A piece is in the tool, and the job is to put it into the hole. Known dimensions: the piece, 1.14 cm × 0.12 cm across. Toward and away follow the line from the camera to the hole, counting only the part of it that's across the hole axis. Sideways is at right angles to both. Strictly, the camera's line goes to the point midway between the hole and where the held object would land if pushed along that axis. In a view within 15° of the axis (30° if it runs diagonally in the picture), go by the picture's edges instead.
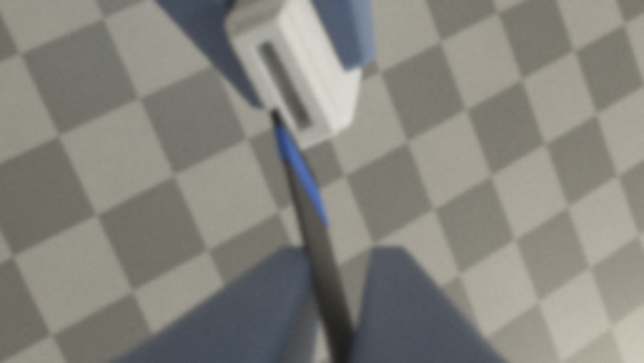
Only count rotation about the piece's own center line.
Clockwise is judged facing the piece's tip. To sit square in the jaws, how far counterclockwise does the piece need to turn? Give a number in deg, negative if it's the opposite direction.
19
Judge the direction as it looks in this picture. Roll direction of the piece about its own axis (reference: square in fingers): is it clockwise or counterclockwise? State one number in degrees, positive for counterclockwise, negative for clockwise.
19
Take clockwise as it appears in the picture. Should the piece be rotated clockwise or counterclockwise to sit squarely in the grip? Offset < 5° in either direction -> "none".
Clockwise
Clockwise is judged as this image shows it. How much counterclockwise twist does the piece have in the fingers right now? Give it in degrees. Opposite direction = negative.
19
